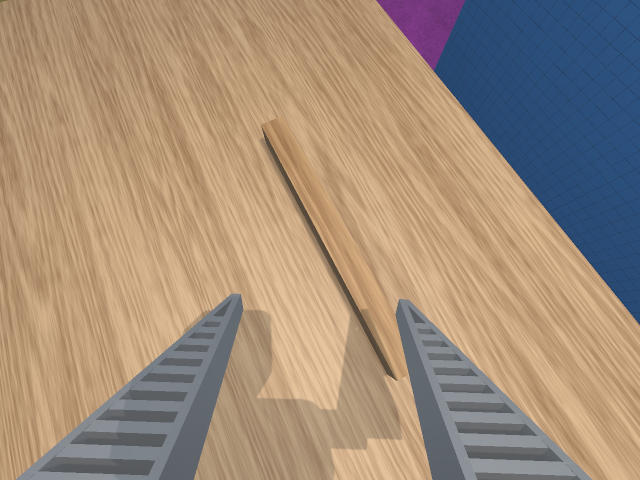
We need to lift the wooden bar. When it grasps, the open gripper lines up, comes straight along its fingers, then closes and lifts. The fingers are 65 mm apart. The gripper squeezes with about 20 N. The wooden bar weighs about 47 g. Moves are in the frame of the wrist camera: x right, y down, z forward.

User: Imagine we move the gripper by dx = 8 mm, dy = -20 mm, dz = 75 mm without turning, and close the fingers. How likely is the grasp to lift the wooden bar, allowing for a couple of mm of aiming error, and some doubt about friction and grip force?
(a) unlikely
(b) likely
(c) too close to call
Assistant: b
